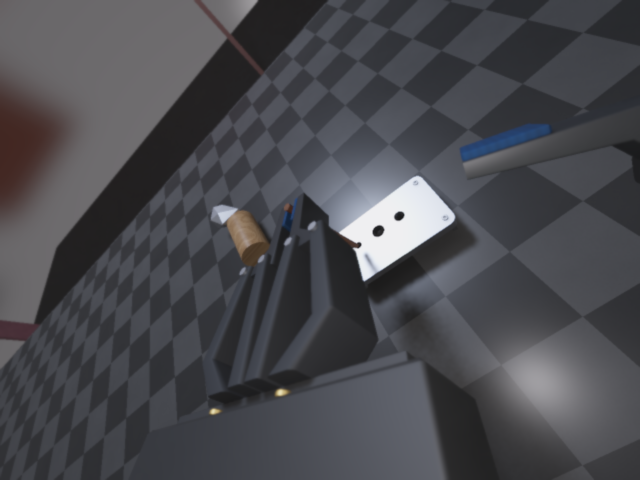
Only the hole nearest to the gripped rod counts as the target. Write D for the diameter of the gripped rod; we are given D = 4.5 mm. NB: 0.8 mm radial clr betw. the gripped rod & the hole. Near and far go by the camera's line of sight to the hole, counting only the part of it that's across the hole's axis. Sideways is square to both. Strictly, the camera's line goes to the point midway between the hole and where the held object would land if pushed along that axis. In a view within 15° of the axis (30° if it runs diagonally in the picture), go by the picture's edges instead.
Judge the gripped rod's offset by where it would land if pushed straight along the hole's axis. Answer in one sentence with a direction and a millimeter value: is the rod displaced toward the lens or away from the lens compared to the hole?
It is displaced 4.7 mm toward the lens.

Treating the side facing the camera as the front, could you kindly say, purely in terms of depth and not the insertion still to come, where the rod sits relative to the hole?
In front of it

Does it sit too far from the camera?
No.

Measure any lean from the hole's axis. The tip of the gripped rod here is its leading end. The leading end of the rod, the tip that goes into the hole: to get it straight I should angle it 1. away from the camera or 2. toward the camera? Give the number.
1

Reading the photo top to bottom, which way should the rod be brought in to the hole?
Toward the top

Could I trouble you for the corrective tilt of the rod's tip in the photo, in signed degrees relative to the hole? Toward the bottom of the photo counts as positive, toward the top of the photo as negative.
+5°
